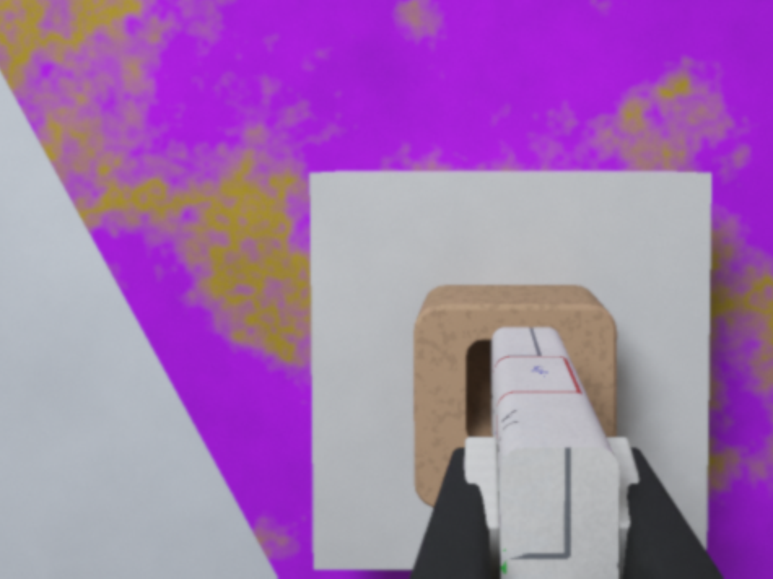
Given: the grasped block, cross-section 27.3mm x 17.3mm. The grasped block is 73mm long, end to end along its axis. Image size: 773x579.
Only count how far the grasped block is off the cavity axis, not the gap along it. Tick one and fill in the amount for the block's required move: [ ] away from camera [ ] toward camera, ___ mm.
Away from camera, 10.3 mm

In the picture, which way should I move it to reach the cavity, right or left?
left
